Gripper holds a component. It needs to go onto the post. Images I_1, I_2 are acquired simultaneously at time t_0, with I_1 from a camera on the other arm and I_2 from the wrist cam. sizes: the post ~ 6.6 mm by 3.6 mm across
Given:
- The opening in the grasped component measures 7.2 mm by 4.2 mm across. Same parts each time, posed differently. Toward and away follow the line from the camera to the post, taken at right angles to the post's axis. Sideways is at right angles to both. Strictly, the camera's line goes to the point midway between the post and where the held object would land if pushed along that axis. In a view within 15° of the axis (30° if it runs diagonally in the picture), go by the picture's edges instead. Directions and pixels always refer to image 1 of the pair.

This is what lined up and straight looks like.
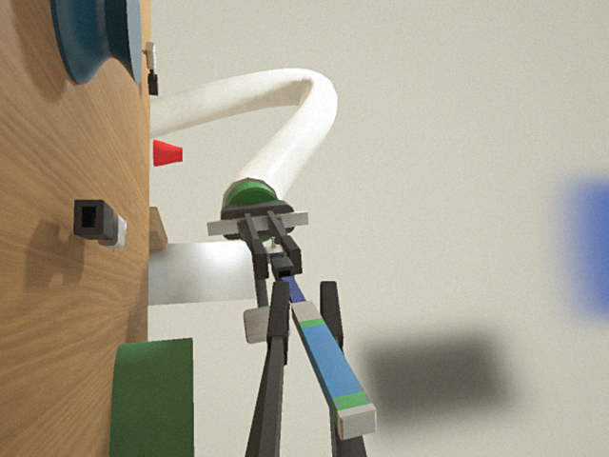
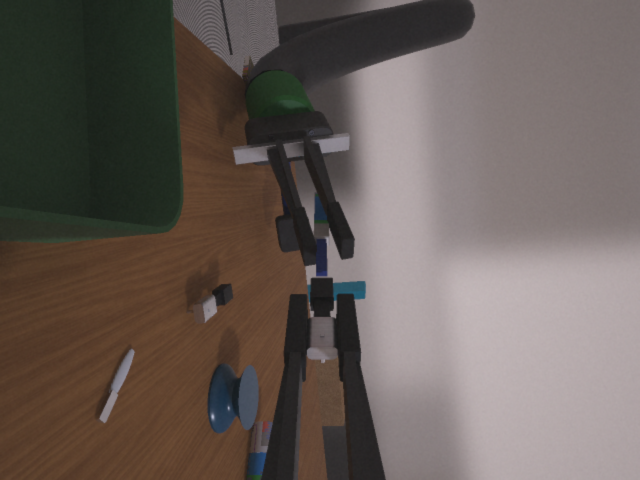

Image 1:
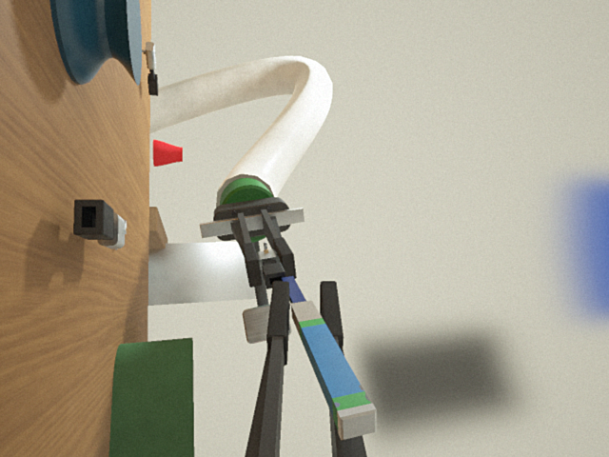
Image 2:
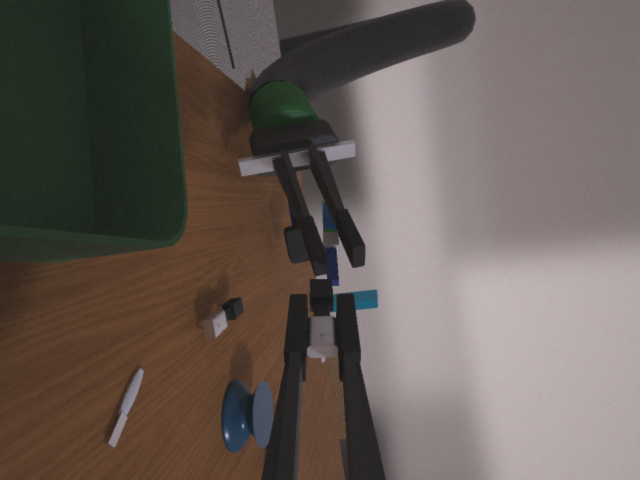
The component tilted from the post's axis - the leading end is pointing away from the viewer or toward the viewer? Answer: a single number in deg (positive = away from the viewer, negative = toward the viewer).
-1

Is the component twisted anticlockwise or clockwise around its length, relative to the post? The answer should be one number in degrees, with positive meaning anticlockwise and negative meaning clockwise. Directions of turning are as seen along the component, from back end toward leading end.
-3

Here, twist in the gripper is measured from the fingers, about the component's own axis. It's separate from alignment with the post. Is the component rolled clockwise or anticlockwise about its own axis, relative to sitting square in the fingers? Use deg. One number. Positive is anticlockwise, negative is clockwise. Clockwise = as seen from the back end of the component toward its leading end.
0

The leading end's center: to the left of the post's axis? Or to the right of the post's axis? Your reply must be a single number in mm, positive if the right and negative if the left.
-6.2

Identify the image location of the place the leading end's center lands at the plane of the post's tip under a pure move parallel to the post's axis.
[276, 281]

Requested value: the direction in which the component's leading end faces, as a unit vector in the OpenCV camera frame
[0.21, 0.21, -0.95]
